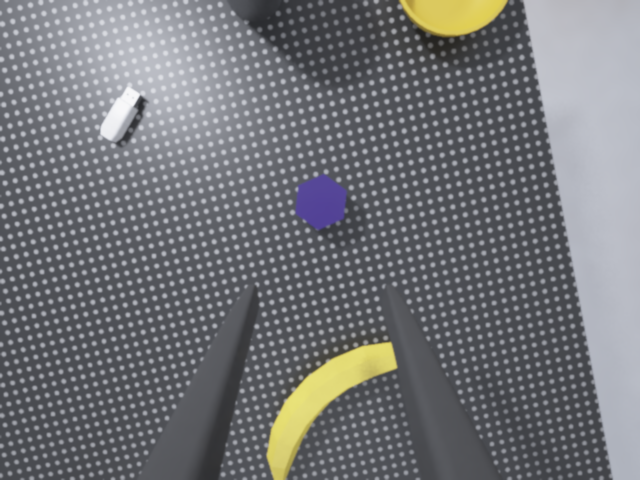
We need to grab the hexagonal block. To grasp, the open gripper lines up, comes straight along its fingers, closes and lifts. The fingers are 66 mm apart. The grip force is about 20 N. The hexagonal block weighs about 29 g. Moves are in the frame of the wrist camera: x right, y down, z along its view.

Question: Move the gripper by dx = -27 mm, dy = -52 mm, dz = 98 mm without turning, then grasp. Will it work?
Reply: No.

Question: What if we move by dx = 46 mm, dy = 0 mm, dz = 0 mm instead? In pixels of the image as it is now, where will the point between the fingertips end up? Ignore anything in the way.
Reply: (407, 294)

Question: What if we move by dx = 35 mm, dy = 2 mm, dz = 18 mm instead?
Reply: (380, 292)

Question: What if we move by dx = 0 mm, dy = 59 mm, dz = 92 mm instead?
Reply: (320, 344)

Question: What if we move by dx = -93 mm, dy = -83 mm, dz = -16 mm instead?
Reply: (125, 126)

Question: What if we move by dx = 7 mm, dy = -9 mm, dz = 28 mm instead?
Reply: (331, 272)

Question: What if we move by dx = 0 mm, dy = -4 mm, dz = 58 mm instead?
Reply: (320, 274)

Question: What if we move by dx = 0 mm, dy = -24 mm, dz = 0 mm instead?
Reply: (320, 249)

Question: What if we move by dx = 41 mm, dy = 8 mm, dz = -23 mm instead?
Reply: (412, 322)
